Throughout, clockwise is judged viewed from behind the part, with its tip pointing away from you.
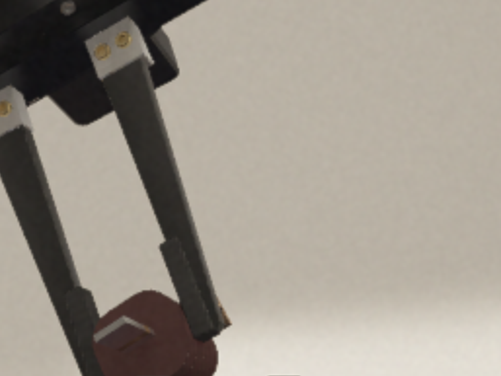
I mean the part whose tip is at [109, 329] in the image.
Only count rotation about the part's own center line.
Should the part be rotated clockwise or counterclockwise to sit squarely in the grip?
Counterclockwise

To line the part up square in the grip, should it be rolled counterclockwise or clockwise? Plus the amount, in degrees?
Counterclockwise, 6°
